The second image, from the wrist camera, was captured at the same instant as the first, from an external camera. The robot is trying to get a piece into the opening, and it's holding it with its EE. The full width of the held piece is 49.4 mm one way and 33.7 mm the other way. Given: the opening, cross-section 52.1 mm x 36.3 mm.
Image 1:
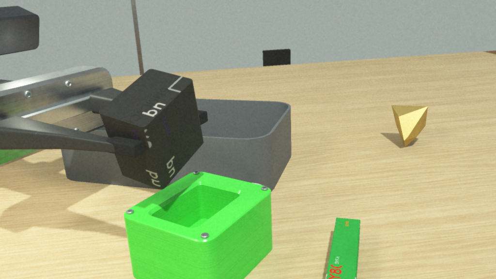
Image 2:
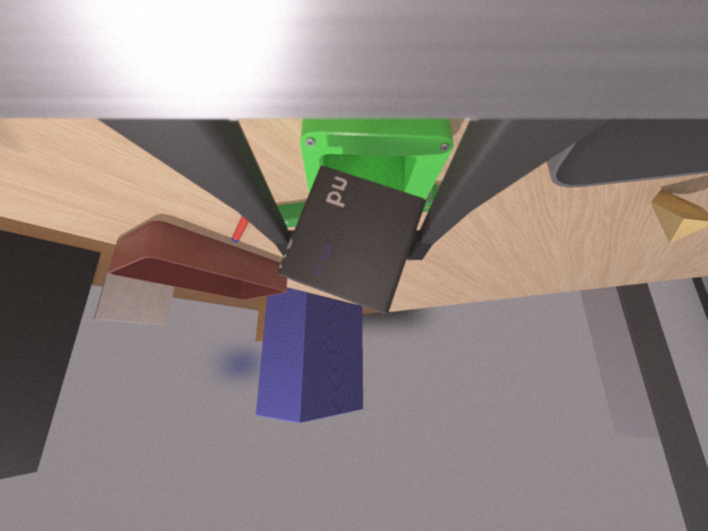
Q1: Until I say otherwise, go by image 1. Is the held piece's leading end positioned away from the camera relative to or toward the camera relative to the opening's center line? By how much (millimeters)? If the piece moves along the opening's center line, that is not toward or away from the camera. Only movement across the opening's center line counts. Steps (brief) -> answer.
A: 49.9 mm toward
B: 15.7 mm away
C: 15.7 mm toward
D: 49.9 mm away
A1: Image 1: leading end at (164, 157), opening at (197, 202)
Image 2: leading end at (371, 196), opening at (367, 178)
Let g be the gap along the axis, d the offset away from image 1's camera, and s the offset to the right in image 1
s ≈ -18.4 mm
In image 1 it looks 31.3 mm out along the axis: 0.89 g + 0.46 d + 0.02 s = 31.3
In image 2 it looks 1.7 mm across the axis (right is positive): 0.8 d + 0.59 s = 1.7
Solving: g = 27.5 mm, d = 15.7 mm
Answer: B
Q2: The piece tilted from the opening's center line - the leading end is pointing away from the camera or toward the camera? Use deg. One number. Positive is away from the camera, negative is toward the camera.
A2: +21
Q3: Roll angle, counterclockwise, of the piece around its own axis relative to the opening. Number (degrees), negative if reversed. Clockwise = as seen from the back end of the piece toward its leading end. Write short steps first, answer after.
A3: Across its leading end, its midline runs from (140, 182) to (184, 135)
Matched to the opening, that would run from (139, 182) to (186, 135)
So it's rolled about 3° counterclockwise
Answer: +3
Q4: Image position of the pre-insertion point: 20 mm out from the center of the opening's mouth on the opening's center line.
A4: (194, 174)
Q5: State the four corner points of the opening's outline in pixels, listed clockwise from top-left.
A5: (148, 213), (199, 181), (241, 191), (194, 227)
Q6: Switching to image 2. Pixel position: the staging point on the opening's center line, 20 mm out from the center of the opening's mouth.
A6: (368, 207)
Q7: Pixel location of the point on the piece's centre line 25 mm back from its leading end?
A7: (353, 243)
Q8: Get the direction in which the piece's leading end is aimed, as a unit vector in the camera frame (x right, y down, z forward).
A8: [0.34, -0.93, 0.14]
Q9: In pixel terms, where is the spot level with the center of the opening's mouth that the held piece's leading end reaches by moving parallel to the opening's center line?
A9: (370, 150)
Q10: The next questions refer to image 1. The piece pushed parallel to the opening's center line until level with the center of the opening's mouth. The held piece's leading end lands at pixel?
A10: (168, 194)
